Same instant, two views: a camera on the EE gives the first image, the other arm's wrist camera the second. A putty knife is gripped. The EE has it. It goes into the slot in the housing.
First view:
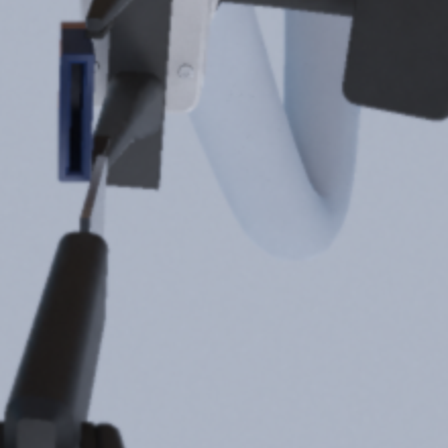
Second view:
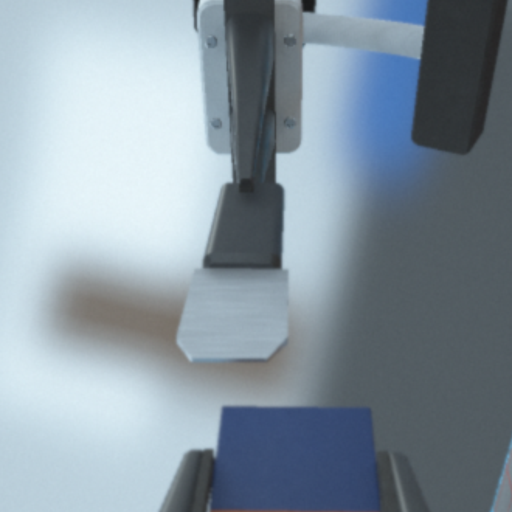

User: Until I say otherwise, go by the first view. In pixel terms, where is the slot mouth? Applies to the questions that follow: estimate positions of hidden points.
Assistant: [76, 119]

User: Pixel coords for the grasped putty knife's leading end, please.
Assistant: [103, 196]

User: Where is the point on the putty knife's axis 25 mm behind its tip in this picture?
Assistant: [91, 243]

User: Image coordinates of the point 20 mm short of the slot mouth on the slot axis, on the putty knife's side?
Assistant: [78, 148]

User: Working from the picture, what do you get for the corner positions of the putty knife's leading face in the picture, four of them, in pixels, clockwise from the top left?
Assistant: [102, 162], [106, 162], [104, 229], [99, 229]

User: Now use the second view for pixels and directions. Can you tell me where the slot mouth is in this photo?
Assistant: [295, 418]

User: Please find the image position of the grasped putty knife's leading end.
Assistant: [229, 360]

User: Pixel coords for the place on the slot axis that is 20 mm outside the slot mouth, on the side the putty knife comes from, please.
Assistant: [296, 353]

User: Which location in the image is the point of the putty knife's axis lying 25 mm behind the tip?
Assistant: [237, 302]

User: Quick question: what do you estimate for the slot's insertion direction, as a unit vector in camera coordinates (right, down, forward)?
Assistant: [-0.02, 0.63, -0.77]

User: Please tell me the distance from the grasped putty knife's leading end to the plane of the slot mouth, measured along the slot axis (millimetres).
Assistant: 10.6

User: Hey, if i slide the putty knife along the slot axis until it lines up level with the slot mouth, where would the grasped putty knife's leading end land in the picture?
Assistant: [225, 395]

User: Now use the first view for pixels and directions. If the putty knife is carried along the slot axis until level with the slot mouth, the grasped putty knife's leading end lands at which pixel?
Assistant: [101, 179]

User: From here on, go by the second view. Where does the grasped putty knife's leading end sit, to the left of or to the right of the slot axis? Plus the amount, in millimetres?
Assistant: 14.2 mm left

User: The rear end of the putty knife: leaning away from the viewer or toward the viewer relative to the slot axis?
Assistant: away

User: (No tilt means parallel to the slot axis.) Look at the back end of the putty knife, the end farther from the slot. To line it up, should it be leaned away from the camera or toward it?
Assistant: Toward it

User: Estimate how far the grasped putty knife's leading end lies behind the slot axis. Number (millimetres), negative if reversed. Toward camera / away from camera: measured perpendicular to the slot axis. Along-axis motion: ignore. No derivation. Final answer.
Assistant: -5.0

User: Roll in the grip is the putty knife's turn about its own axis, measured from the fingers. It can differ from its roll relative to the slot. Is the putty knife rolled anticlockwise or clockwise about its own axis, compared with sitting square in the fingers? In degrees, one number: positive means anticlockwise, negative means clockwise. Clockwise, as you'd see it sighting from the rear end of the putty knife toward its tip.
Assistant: 0

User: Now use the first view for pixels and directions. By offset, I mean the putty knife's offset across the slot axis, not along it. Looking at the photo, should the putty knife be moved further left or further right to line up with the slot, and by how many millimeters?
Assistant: Further left, 4.1 mm

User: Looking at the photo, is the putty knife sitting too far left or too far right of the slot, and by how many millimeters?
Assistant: Too far right, 4.1 mm
